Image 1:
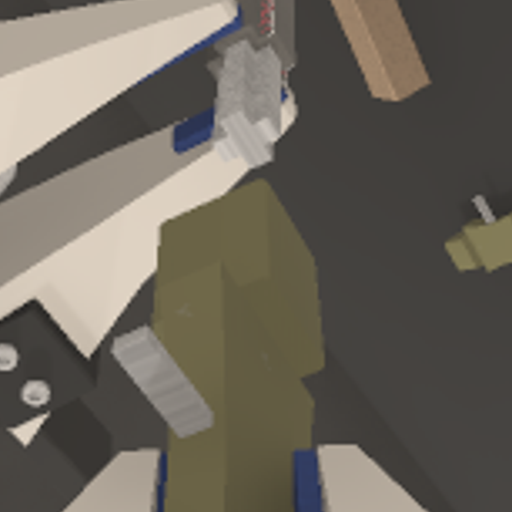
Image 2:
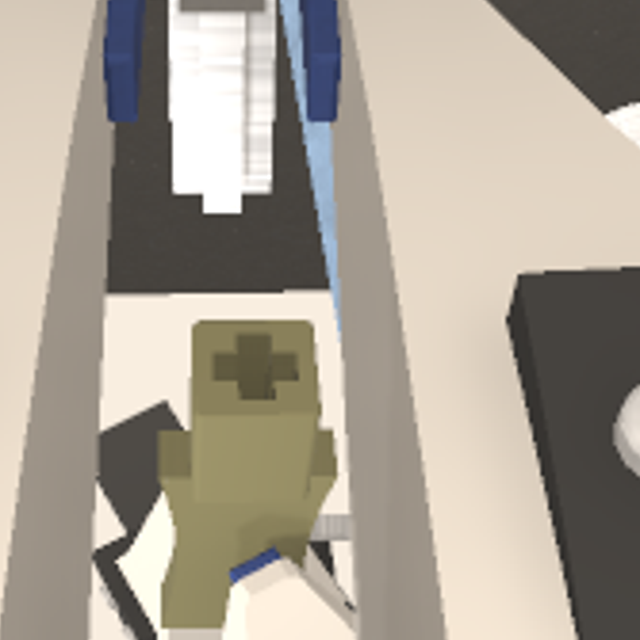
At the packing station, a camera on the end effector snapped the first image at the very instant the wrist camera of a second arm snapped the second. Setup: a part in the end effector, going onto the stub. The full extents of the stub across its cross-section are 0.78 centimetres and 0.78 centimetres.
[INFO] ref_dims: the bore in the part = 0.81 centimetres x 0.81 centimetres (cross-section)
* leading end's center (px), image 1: [238, 243]
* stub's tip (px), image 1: [246, 140]
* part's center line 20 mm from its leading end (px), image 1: [240, 377]
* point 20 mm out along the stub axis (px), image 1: [241, 233]
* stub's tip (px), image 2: [222, 179]
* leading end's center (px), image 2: [255, 366]
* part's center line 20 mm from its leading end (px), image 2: [246, 473]
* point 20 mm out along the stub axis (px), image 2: [222, 334]
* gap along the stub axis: 27.0 mm
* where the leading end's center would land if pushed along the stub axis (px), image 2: [260, 165]
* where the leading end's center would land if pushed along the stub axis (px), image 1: [245, 114]
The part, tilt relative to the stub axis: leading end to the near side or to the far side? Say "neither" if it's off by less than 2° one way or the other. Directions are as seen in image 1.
neither
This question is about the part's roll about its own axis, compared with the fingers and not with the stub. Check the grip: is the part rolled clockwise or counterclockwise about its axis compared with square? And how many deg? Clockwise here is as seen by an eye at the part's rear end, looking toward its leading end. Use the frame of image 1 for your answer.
27° counterclockwise
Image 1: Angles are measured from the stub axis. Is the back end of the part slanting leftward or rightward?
It slants rightward.
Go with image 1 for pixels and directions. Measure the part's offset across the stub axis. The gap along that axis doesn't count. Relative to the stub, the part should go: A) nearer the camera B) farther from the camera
B
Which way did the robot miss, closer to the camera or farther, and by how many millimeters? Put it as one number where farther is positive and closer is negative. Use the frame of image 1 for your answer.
-3.6 mm
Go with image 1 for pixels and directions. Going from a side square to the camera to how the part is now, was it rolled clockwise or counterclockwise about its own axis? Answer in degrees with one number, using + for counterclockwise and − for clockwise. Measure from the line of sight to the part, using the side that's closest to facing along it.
27
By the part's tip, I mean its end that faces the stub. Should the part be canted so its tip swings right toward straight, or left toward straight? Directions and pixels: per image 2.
Left
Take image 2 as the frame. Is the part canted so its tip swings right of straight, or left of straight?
Right
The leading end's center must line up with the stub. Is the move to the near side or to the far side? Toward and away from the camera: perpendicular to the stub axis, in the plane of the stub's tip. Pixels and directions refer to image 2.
near side
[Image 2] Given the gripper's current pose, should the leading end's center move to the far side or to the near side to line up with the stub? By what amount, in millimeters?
1.8 mm to the near side
